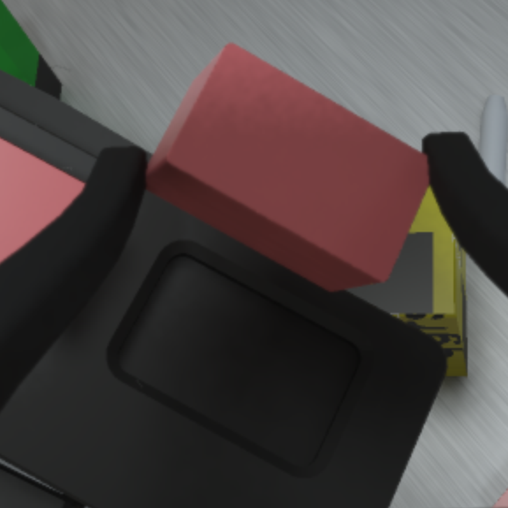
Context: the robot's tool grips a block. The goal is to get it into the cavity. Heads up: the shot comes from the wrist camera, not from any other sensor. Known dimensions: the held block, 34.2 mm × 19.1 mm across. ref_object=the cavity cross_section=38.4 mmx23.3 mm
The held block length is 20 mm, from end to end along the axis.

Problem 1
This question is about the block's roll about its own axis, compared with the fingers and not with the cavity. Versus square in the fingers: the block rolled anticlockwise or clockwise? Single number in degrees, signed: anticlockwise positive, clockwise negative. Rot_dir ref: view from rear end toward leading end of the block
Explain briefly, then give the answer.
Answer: Across its leading end, its midline runs from [166, 129] to [359, 238]
Square in the fingers, that would run from [153, 184] to [368, 185]
So it's rolled about 29° clockwise
So: -29

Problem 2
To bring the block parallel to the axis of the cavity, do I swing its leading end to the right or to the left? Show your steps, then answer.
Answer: Leading end at [264, 184]
20 mm back along its center line: [306, 161]
If it were straight, that would be at [283, 141]
The difference has a component of 22.8 px to the right
At about 7.32 px/mm, that's 22.8 / 7.32 = 3.1 mm
Its rear end leans asin(3.1 / 20) = 9° that way, so its leading end points to the left
So: Right

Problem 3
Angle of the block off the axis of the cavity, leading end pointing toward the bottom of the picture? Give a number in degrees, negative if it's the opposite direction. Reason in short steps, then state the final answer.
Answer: Leading end at [264, 184]
20 mm back along its center line: [306, 161]
If it were straight, that would be at [283, 141]
The difference has a component of 18.0 px toward the bottom of the picture
At about 7.02 px/mm, that's 18.0 / 7.02 = 2.6 mm
Its rear end leans asin(2.6 / 20) = 7° that way, so its leading end points toward the top of the picture
So: -7

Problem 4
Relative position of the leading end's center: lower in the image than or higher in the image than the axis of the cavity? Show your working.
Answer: Leading end at [264, 184], cavity at [242, 355]
Gap along the axis ≈ 32.3 mm
Pushed straight in, it lands at [239, 237]
Its miss has a component of 117.8 px toward the top of the picture
Scale that way ≈ 5.66 px/mm
Offset = 117.8 / 5.66 = 20.8 mm
So: Higher

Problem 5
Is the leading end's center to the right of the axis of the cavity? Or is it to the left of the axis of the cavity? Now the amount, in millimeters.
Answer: 0.5 mm left

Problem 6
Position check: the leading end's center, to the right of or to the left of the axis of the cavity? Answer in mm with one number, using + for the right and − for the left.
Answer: -0.5

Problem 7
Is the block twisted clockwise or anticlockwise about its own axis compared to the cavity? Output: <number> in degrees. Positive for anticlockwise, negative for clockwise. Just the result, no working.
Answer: 2

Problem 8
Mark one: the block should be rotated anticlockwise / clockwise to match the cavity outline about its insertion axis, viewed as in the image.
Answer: clockwise
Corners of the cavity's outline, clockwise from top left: [177, 244], [369, 348], [311, 472], [111, 362]
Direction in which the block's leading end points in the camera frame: [-0.27, 0.23, 0.93]
